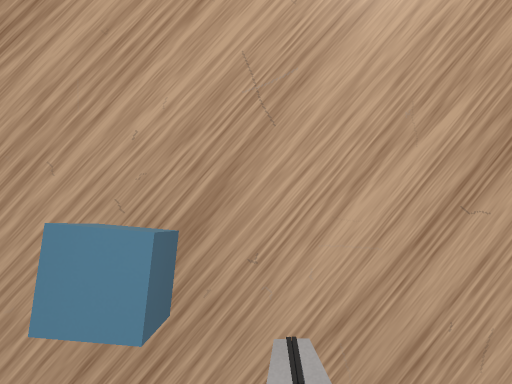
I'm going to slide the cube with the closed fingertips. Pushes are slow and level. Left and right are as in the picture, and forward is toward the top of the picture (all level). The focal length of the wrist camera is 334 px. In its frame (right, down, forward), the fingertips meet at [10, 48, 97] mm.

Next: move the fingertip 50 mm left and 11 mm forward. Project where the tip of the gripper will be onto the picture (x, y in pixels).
[119, 317]

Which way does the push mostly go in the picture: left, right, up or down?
left

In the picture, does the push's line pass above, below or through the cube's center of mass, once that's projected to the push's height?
Below it

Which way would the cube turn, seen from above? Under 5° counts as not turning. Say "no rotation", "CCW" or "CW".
CW
